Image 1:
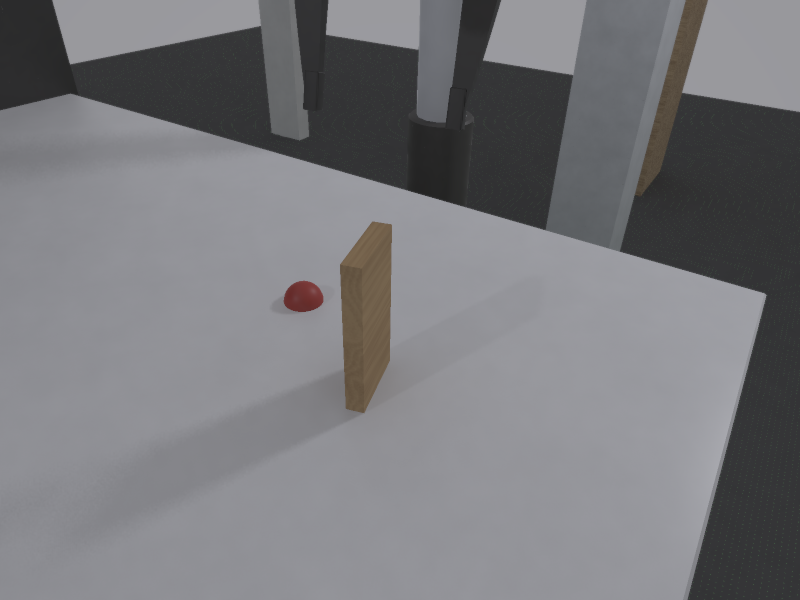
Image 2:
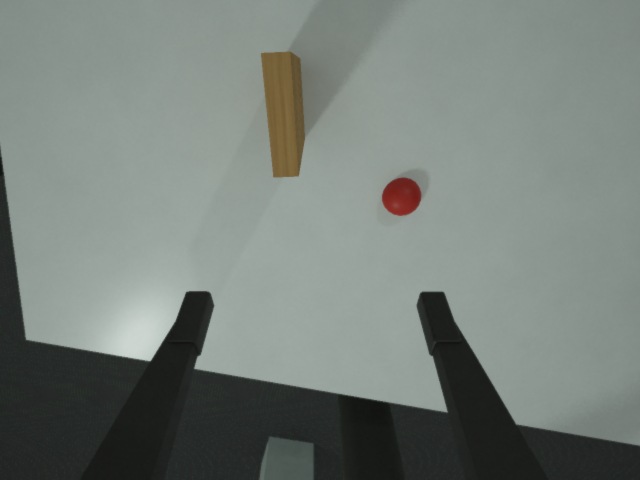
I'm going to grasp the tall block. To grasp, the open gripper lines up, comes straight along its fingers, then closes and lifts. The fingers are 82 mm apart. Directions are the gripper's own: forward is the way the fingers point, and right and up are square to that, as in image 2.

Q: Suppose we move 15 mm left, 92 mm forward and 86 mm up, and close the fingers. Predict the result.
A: The fingers miss it, and close on air.
